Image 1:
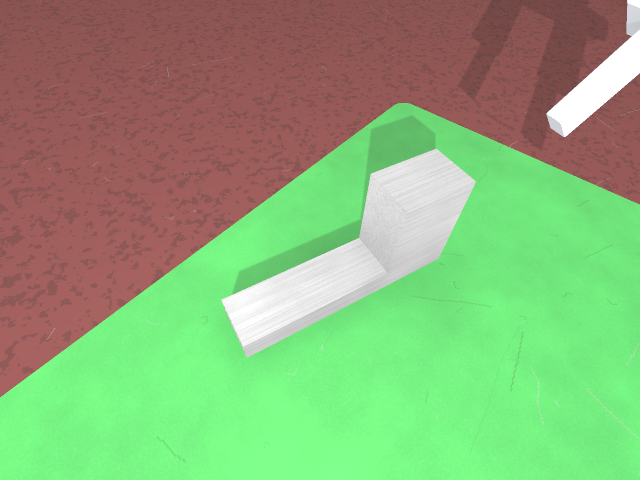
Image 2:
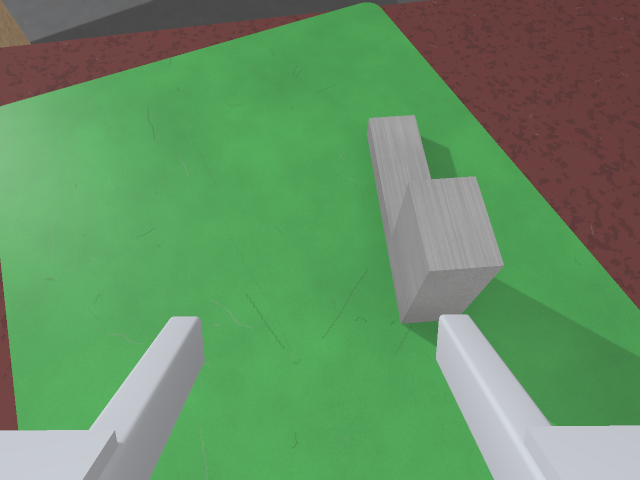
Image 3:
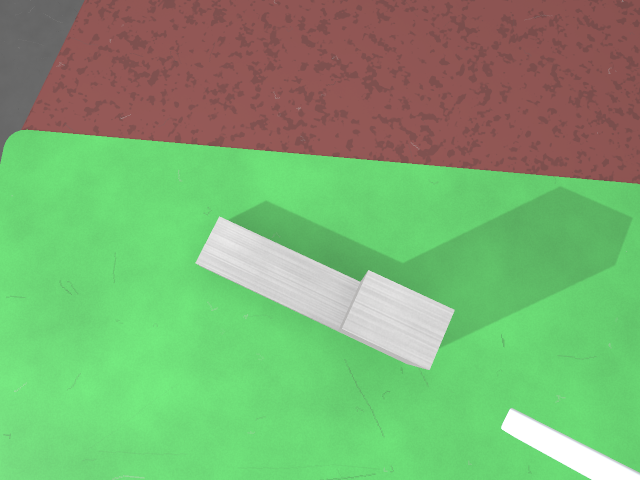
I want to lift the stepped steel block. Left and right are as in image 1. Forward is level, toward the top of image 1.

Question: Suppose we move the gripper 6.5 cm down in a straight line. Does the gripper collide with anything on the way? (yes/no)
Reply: no
